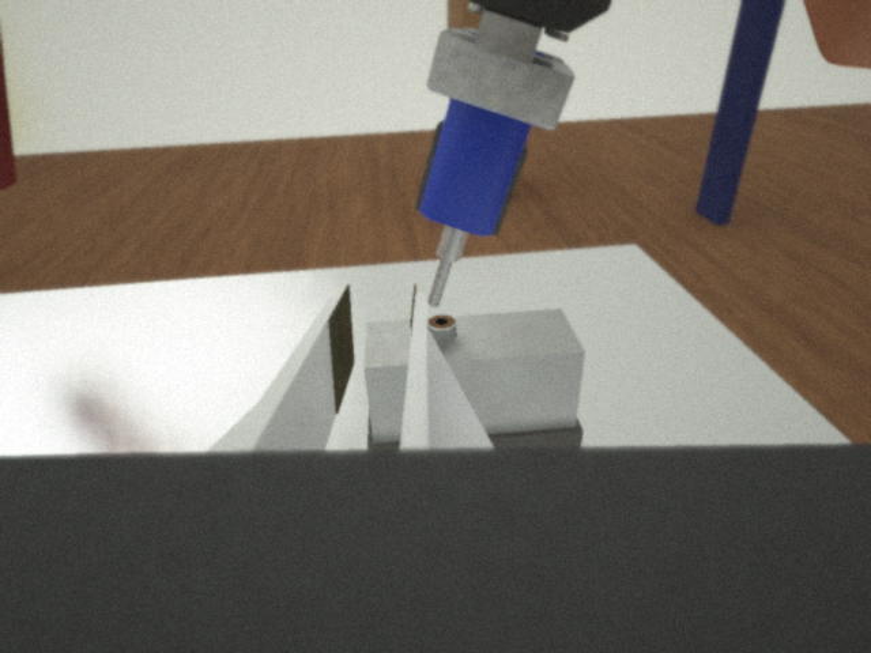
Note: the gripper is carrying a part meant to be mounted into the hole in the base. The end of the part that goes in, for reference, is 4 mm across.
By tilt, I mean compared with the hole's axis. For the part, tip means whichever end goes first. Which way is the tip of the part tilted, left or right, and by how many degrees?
Left, 17.5 degrees
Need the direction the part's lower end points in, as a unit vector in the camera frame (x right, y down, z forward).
[-0.27, 0.82, 0.50]
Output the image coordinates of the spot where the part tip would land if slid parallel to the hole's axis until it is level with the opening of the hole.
(433, 323)
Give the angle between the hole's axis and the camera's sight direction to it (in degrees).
59.2 degrees
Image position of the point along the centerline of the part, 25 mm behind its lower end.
(454, 235)
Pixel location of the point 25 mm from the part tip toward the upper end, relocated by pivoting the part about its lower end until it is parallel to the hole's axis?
(429, 233)
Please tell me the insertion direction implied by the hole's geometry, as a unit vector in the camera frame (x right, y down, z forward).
[0.04, 0.85, 0.52]
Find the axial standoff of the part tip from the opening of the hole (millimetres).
7 mm
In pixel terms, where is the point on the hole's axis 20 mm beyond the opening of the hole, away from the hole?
(439, 267)
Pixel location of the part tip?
(432, 304)
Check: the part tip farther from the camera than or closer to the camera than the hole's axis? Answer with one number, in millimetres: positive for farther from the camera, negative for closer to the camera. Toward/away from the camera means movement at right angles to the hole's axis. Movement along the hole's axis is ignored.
-1
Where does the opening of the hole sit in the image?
(441, 321)
